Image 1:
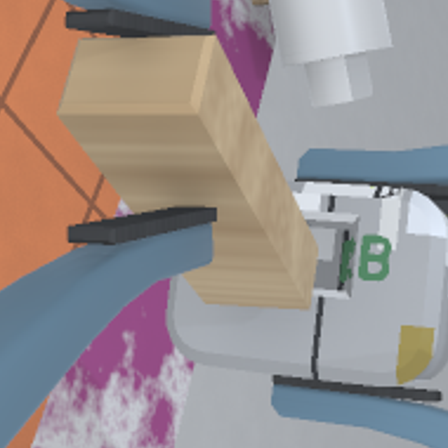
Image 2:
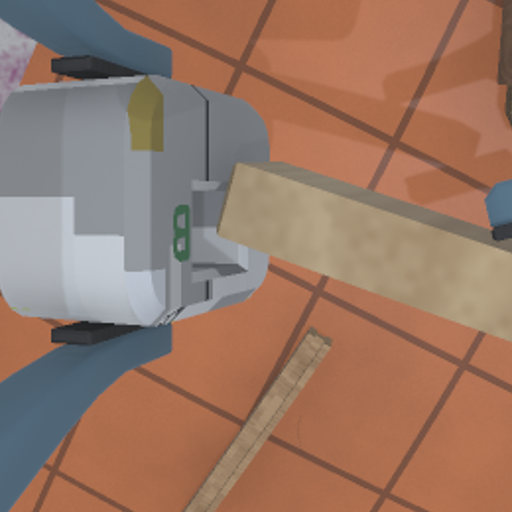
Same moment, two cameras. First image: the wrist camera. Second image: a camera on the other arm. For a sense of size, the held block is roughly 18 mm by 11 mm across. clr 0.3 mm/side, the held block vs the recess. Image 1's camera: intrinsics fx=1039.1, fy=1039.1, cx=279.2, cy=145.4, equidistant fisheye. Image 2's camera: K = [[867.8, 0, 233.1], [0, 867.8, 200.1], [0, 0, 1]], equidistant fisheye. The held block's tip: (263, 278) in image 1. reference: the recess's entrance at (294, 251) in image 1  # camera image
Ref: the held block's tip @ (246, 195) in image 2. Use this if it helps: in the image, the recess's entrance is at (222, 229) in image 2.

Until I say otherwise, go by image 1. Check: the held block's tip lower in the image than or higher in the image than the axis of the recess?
Lower
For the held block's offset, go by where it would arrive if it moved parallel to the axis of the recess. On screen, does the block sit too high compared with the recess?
No
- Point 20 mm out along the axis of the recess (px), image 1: (256, 235)
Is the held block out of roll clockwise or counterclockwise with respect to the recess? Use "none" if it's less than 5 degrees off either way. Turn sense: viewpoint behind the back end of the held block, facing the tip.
none
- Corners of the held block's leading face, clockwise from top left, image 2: (232, 166), (274, 165), (259, 220), (216, 227)
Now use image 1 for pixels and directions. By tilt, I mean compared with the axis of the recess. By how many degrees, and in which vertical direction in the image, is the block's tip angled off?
17° down
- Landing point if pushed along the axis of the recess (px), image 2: (233, 195)
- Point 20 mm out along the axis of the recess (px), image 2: (353, 231)
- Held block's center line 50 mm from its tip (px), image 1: (165, 123)
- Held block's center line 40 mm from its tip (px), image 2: (499, 281)
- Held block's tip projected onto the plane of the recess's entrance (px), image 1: (267, 279)
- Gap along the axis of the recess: 2 mm
